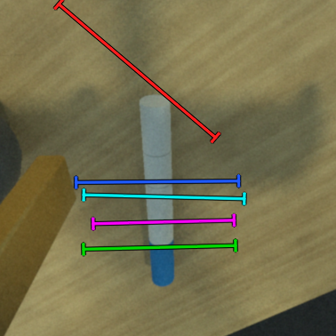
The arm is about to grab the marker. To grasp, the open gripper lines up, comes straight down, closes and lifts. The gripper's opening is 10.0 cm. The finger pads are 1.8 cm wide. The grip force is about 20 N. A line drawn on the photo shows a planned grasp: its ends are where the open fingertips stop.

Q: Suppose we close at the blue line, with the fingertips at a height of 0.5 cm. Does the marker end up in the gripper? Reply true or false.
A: true
